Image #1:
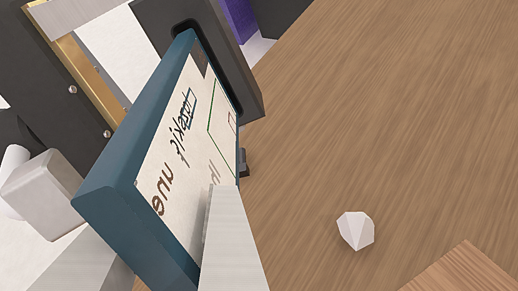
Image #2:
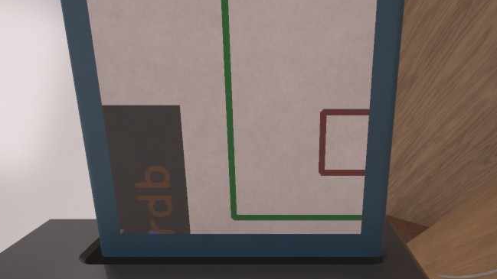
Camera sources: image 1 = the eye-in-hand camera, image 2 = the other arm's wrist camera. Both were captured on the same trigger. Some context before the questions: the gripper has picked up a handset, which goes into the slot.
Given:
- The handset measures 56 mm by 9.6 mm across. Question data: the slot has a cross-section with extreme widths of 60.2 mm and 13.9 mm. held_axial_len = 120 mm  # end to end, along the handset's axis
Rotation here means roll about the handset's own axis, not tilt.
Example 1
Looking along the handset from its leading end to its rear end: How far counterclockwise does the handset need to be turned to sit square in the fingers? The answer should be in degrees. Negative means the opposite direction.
25
